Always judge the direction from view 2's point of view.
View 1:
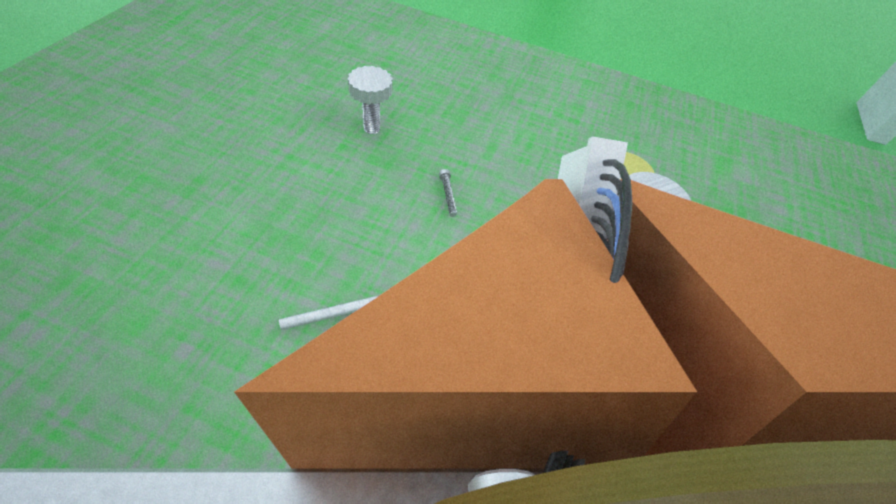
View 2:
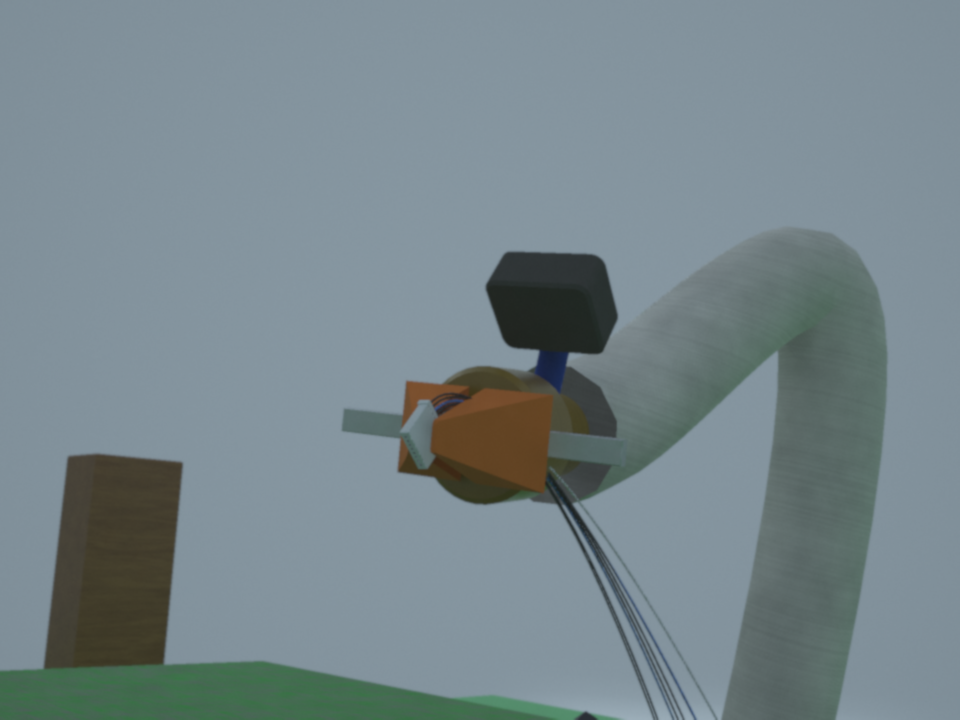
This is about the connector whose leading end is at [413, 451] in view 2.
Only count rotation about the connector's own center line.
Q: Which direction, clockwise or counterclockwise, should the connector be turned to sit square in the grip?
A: Clockwise
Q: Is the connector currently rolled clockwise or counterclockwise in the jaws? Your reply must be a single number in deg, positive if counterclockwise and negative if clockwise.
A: 9.5
